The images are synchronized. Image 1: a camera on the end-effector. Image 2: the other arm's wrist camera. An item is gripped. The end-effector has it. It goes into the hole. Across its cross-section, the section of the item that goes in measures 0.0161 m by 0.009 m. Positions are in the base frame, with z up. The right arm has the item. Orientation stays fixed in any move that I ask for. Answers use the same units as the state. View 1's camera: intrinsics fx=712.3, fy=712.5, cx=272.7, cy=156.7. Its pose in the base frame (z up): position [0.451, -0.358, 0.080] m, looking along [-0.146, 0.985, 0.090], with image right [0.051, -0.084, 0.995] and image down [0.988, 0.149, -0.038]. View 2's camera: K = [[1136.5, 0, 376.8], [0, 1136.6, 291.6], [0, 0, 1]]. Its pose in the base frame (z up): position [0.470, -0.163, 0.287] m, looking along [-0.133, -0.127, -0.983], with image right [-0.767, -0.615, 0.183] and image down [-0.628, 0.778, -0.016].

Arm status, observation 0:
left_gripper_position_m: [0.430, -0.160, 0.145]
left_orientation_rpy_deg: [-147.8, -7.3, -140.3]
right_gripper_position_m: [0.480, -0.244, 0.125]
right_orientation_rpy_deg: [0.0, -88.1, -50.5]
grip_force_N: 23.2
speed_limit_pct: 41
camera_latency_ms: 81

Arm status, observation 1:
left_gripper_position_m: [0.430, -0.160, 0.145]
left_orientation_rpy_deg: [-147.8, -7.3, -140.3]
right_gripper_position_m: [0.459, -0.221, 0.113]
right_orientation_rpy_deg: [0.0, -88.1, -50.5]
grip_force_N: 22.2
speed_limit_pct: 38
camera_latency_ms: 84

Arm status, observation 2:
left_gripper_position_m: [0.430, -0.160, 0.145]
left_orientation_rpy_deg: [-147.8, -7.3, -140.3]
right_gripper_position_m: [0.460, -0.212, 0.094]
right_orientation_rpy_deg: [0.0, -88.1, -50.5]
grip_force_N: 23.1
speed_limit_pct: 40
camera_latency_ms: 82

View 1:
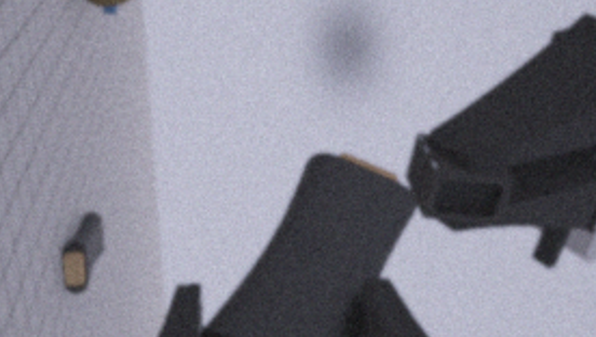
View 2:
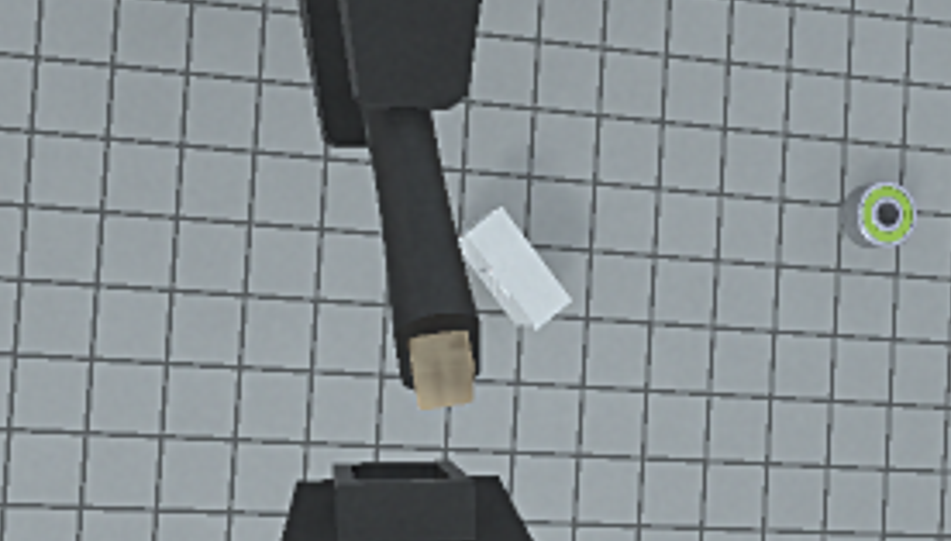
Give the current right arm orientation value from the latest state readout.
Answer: [0.0, -88.1, -50.5]
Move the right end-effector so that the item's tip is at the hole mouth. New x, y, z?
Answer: [0.466, -0.197, 0.126]
